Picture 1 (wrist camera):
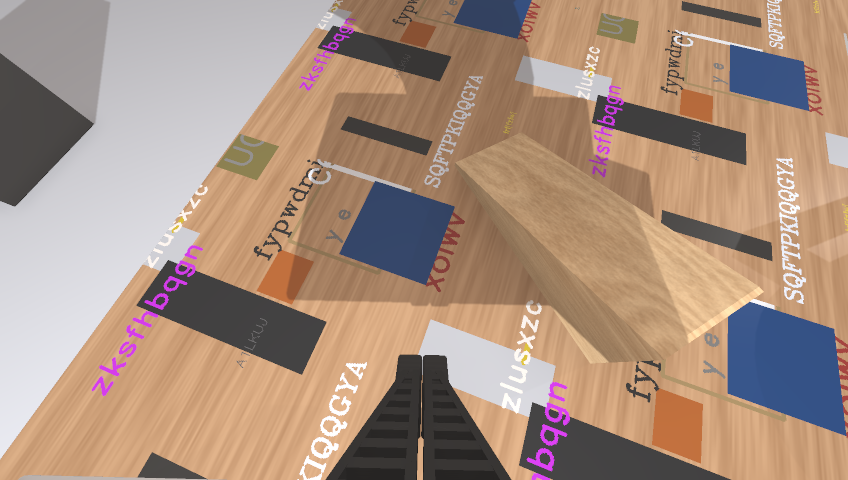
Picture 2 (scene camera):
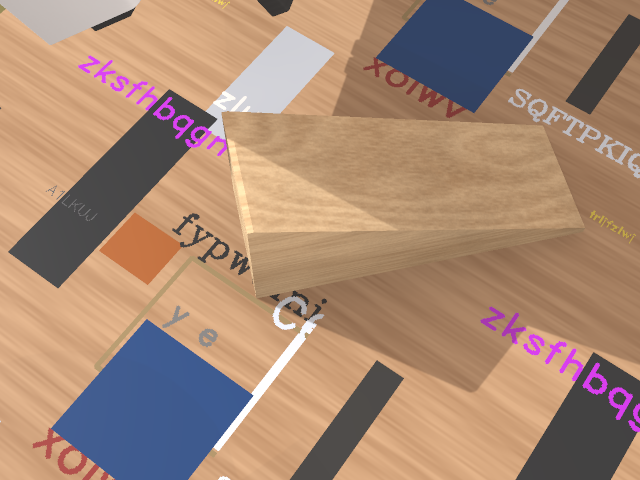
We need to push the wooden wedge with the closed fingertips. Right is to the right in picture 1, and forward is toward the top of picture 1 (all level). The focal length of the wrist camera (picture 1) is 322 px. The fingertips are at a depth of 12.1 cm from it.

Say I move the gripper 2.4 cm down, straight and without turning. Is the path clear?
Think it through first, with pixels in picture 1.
Path of the gripper's tip: [422, 364] to [422, 365]
Height above the table: 2.2 cm to -0.3 cm
After 2.0 cm, a finger hits the table at [418, 373].
Answer: No.

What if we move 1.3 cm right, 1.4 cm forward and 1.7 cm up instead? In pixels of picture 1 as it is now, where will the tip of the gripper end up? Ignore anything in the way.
[460, 320]

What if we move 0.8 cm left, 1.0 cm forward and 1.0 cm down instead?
[402, 338]
